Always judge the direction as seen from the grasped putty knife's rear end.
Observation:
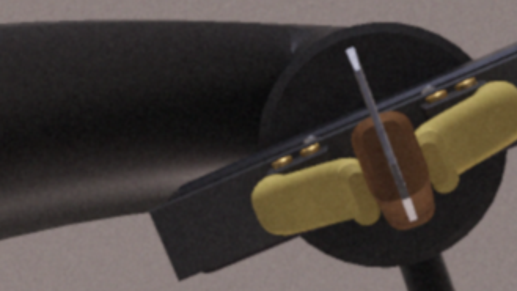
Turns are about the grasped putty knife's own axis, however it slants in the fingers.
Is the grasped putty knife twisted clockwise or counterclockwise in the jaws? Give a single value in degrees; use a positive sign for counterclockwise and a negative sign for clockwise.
+3
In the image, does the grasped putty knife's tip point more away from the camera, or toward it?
toward
